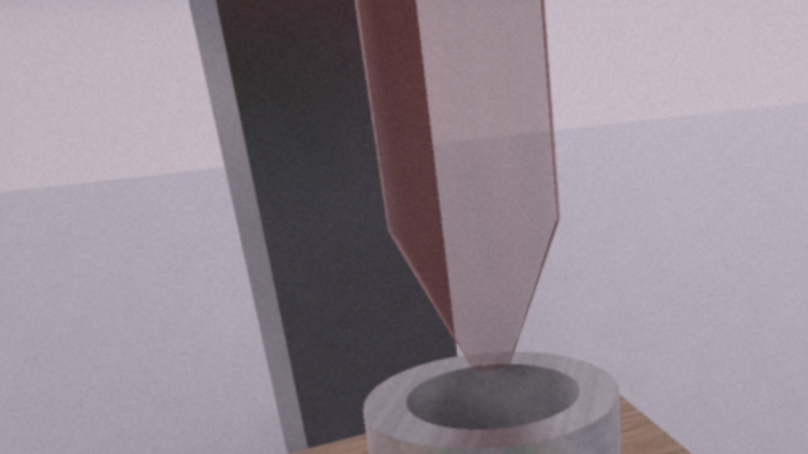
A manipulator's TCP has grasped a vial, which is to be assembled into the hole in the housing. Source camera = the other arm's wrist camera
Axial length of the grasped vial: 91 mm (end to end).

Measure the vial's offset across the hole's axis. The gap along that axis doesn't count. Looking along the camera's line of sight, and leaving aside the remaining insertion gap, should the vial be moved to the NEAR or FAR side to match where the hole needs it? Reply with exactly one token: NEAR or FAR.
NEAR
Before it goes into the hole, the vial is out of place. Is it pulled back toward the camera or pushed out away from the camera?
Pushed out
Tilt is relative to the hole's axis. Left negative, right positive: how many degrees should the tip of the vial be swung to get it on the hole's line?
-2°
